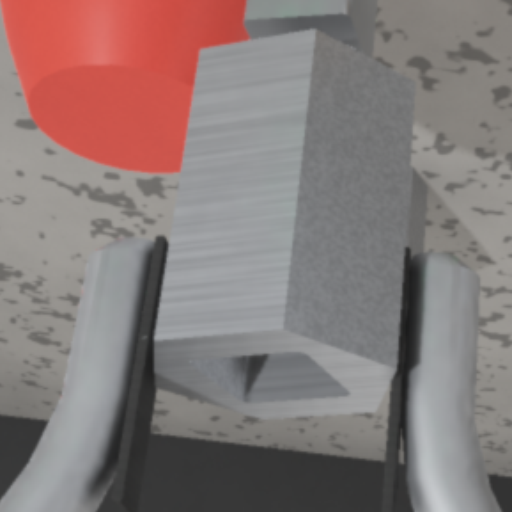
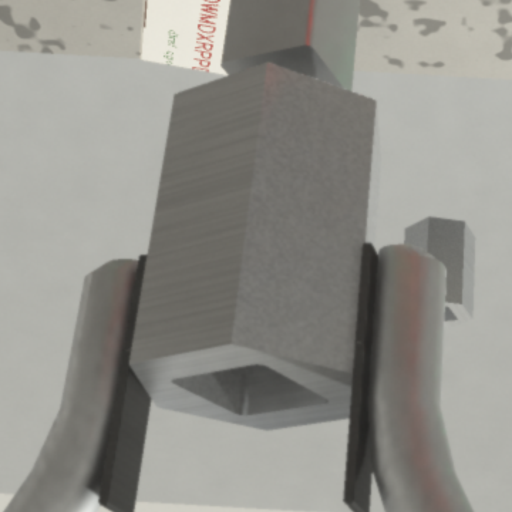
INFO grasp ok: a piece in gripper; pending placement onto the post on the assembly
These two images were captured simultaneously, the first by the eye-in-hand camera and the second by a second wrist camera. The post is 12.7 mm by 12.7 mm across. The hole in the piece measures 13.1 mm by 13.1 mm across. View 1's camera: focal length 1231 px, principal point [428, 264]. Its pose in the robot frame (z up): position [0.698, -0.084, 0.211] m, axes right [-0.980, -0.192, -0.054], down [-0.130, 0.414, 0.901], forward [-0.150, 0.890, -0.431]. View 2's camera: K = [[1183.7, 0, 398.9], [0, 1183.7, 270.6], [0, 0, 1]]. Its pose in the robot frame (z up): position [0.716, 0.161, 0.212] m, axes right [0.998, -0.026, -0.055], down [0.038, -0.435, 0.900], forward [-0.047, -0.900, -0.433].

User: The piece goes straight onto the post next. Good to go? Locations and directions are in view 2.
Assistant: Not yet. Turn the piece 9° clockwise, as seen from its back end. Then slide it straight on.
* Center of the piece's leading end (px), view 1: [303, 97]
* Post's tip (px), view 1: [309, 49]
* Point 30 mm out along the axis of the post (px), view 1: [282, 280]
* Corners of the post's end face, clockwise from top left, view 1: [241, 20], [349, 13], [372, 77], [272, 82]
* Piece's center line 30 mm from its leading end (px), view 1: [276, 337]
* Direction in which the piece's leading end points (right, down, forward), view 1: [0.05, -0.90, 0.43]
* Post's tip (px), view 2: [287, 82]
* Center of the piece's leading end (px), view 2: [282, 126]
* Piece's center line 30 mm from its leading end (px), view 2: [255, 353]
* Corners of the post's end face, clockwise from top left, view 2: [217, 63], [309, 43], [353, 100], [266, 117]
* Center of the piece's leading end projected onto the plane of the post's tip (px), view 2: [287, 82]
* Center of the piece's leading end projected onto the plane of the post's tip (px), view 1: [308, 49]
